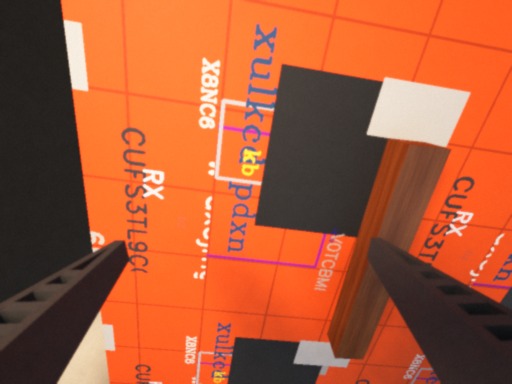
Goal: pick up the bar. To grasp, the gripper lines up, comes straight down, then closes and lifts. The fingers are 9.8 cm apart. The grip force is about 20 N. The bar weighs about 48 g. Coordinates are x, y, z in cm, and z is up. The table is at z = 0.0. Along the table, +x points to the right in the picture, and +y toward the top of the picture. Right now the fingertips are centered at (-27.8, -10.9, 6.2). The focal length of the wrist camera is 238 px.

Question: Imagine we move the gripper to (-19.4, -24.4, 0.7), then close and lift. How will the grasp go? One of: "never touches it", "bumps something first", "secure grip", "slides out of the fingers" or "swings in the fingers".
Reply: secure grip

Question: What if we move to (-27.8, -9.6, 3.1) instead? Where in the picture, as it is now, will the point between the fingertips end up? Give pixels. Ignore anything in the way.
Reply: (249, 190)

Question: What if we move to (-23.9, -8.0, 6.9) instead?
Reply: (365, 187)
